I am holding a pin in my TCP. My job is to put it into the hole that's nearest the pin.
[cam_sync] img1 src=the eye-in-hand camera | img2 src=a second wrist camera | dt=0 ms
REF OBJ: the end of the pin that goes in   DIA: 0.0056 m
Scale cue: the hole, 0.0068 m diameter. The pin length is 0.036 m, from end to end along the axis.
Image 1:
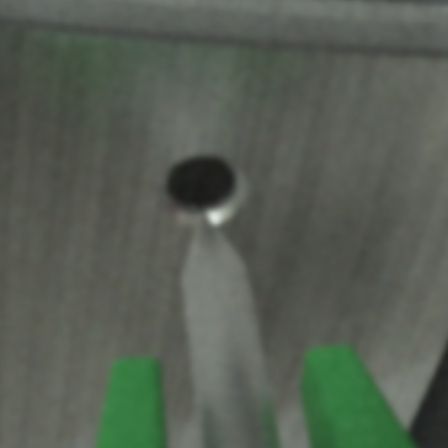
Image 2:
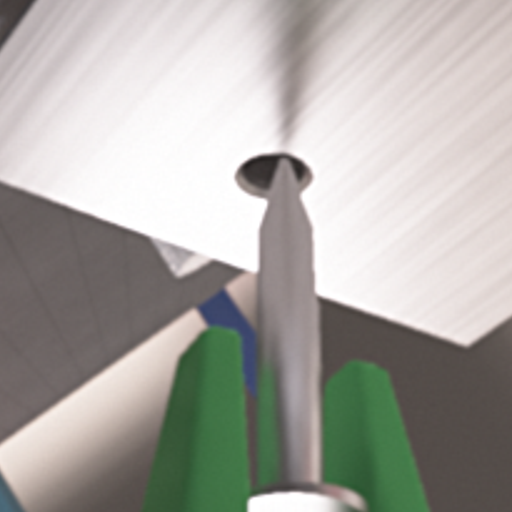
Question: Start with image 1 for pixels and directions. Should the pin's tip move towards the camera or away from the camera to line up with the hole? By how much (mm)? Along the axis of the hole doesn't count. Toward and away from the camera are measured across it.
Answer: Towards, 3.1 mm
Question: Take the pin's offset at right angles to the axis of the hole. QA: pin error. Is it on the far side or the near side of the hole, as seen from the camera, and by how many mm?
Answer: Far side, 3.1 mm
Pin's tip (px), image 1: (205, 217)
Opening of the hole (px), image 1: (202, 191)
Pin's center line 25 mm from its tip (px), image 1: (236, 417)
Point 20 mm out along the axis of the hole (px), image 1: (227, 341)
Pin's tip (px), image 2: (284, 160)
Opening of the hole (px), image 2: (273, 177)
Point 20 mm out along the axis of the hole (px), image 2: (275, 356)
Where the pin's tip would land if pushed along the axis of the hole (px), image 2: (284, 159)
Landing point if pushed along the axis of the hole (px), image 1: (204, 217)
